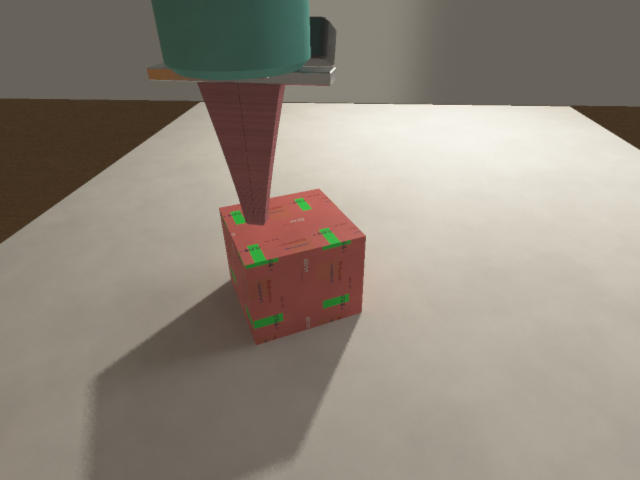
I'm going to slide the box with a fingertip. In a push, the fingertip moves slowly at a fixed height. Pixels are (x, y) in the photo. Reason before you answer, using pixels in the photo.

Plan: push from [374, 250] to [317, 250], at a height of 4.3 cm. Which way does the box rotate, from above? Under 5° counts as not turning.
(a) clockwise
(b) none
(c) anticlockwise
Center of mass: [290, 260]
Looking along the push, its line passes 0.1 cm right of the center of mass.
That leaves almost no lever to turn it.
Answer: b
